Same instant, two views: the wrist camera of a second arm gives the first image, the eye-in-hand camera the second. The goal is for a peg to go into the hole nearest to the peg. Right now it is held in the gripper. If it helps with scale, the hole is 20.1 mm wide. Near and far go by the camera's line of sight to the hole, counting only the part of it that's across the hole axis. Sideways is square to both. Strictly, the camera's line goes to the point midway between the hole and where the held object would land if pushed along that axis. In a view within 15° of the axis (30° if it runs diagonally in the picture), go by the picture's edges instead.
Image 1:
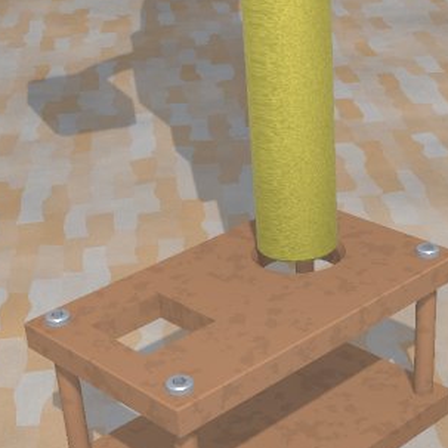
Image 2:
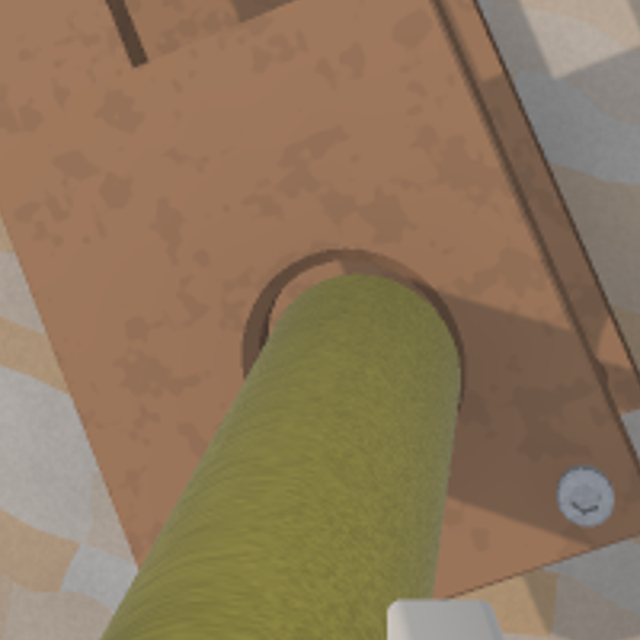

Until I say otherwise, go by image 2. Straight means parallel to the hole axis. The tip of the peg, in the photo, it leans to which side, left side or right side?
left
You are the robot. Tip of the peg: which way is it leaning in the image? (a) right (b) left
b
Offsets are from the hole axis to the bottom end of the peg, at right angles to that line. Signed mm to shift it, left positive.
1.3 mm
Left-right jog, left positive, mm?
1.3 mm
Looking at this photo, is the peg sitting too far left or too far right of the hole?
It's sitting too far right.
